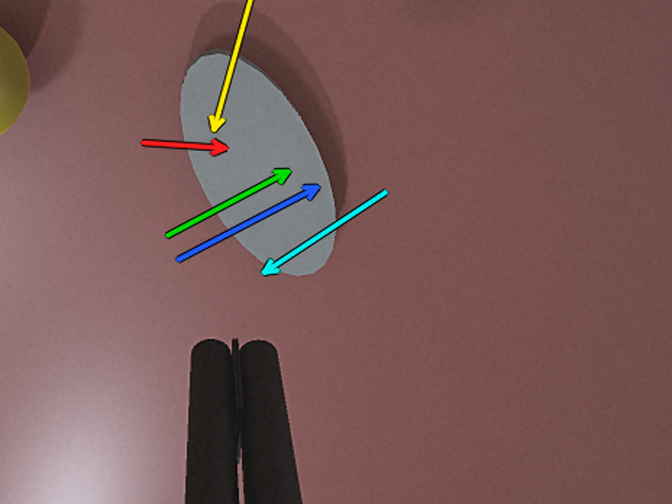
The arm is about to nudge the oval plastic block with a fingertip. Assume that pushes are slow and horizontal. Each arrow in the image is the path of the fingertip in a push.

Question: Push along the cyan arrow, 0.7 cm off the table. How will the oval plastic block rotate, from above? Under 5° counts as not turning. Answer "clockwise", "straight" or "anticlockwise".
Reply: clockwise
